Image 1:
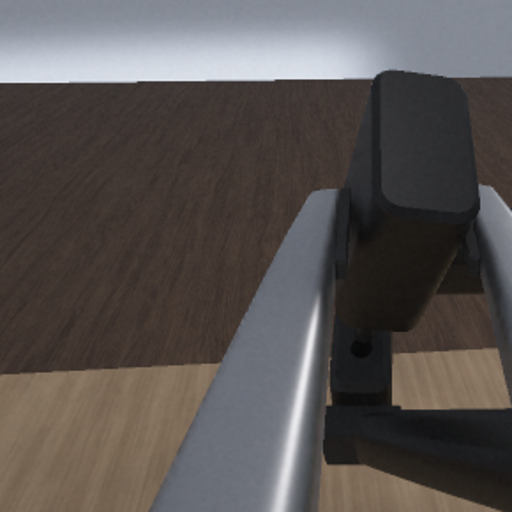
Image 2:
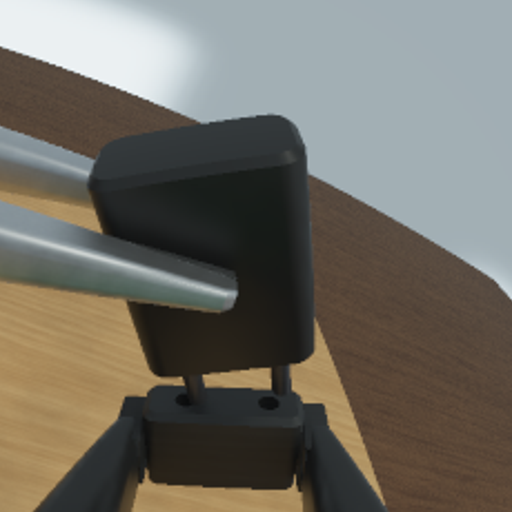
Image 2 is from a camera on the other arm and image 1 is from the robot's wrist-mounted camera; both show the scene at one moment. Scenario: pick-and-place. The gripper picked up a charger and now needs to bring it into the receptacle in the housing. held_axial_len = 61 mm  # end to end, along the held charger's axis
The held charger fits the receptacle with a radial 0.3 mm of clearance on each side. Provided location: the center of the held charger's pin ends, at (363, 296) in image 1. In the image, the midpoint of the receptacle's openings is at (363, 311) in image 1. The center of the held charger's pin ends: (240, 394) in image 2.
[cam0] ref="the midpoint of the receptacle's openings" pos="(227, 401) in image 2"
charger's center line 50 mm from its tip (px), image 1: (411, 171)
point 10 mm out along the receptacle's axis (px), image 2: (228, 365)
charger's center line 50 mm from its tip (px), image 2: (204, 201)
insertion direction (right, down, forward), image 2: [0.02, 0.85, 0.52]
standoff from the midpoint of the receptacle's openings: 2.1 mm
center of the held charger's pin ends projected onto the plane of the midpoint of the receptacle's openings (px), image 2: (239, 401)
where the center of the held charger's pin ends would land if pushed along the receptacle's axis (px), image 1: (363, 301)
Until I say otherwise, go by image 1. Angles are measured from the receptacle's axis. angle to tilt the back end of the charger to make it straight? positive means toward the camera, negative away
-10°
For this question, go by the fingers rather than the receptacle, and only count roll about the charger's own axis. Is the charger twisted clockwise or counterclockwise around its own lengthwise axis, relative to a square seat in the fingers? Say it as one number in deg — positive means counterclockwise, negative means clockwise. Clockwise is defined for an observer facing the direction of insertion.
-1
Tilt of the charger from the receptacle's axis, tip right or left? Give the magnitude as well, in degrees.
left, 12°
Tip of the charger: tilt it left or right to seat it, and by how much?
Right by 12°
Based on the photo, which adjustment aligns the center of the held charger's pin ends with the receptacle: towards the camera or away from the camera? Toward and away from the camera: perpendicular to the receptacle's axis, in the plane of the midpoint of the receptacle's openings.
towards
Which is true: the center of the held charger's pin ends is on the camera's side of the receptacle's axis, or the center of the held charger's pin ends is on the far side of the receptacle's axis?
far side
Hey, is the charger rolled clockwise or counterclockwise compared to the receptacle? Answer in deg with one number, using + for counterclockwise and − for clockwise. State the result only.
3
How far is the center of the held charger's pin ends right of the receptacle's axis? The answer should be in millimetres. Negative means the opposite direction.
0.3
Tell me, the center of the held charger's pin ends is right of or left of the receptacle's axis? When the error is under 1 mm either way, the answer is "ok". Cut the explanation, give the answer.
ok
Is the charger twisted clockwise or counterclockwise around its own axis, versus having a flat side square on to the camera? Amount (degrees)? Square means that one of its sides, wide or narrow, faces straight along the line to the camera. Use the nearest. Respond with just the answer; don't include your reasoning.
counterclockwise, 19°
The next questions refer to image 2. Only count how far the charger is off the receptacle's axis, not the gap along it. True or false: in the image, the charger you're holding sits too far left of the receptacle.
False
